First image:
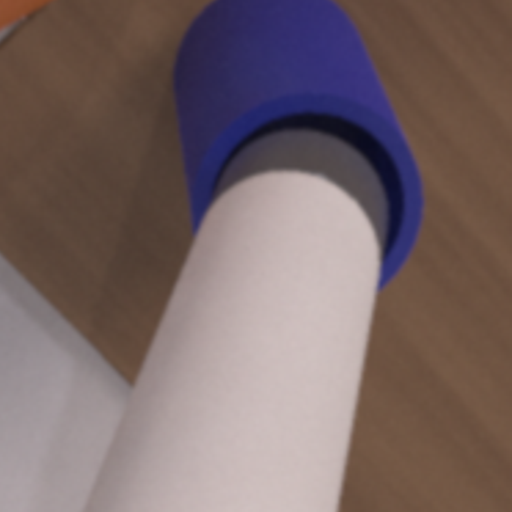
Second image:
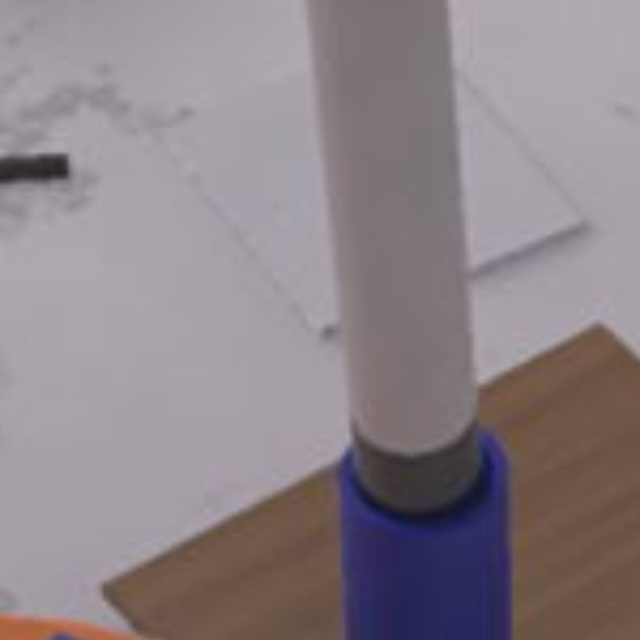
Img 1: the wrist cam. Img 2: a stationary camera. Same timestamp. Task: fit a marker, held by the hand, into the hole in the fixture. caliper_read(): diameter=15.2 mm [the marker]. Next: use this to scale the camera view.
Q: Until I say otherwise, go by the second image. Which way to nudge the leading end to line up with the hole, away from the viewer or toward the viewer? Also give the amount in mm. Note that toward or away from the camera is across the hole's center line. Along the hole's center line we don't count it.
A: Away, 0.8 mm
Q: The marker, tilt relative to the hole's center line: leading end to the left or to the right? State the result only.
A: Right
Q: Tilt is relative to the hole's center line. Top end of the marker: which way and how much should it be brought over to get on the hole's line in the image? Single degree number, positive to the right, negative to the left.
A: 2°
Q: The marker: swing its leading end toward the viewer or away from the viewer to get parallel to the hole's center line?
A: Toward
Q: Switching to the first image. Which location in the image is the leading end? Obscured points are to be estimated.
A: [300, 212]
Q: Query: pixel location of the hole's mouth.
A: [307, 208]
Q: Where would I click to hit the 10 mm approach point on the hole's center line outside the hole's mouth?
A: [318, 245]
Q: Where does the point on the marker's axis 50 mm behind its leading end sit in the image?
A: [233, 442]
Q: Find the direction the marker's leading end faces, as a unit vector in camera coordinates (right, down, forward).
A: [0.12, -0.47, 0.88]
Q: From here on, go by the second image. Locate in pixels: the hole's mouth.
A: [423, 473]
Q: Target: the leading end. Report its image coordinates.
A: [418, 461]
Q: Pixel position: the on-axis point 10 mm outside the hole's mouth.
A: [422, 415]
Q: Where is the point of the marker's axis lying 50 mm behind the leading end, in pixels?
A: [395, 213]
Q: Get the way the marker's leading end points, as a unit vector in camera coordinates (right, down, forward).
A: [0.06, 0.55, 0.83]
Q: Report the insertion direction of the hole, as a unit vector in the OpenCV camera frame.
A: [0.03, 0.69, 0.72]
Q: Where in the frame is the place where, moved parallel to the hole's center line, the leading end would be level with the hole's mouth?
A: [418, 478]
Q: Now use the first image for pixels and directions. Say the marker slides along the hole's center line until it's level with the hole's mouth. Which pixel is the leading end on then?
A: [298, 202]
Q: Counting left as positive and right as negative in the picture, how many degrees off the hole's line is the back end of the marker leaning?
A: 10°
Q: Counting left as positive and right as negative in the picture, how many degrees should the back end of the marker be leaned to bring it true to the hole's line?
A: -10°
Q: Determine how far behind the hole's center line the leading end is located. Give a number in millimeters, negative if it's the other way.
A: -0.8
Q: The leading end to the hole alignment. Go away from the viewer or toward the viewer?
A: Away
